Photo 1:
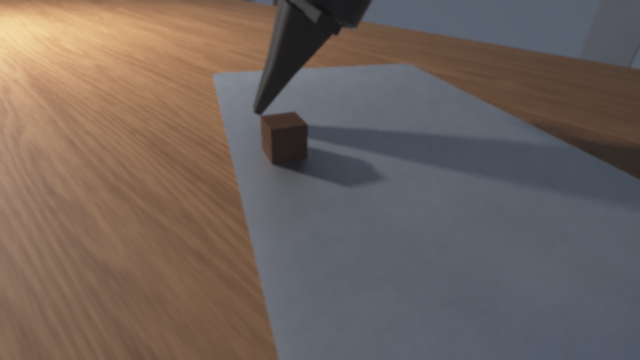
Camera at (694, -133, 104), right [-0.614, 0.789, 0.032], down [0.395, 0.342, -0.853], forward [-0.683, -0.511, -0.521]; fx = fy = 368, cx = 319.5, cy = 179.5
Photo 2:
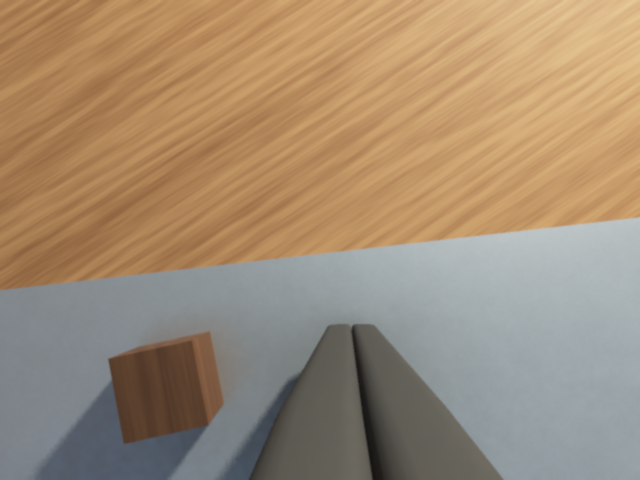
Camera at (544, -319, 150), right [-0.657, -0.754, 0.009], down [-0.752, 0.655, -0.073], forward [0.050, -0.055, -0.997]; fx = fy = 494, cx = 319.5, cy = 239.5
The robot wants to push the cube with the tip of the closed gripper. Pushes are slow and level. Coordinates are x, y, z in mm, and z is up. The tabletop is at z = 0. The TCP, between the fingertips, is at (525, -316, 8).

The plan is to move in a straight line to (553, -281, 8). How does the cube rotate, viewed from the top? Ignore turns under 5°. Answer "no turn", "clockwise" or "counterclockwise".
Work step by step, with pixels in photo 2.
The push goes from (351, 330) to (194, 340).
In photo 2, it goes mostly left.
The center of mass is at (170, 382).
The push's line passes above the center of mass.
Pushing left, above the center of mass, turns it counterclockwise.
Answer: counterclockwise
